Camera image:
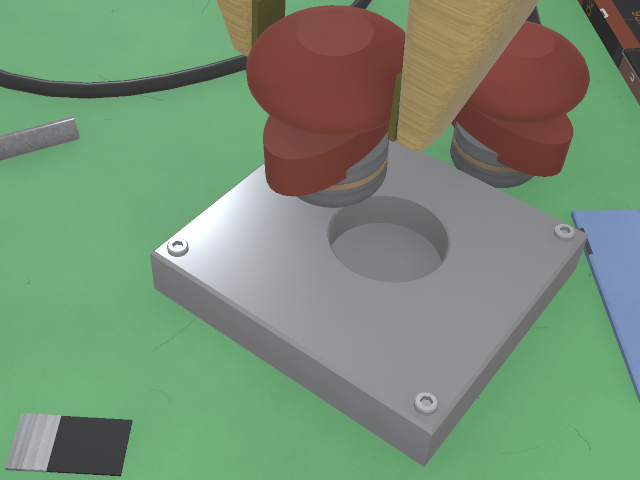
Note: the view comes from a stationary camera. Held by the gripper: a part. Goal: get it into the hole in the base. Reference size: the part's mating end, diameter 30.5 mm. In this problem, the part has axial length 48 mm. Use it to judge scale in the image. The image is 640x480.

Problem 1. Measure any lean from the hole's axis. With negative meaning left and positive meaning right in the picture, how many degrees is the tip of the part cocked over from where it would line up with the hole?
2°
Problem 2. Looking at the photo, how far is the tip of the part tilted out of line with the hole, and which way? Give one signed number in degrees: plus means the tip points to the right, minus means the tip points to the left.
2°
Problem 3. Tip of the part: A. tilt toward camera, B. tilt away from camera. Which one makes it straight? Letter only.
A
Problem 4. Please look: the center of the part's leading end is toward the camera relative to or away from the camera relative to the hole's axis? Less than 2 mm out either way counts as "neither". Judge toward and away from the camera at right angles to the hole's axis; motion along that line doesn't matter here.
Away
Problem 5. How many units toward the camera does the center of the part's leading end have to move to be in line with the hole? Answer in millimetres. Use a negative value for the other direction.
11.8
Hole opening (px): x=388, y=235
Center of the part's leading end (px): x=333, y=170
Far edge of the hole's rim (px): x=392, y=195
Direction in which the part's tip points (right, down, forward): [0.00, 0.66, 0.76]
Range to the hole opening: 26.0 cm
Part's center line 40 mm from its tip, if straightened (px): x=342, y=53
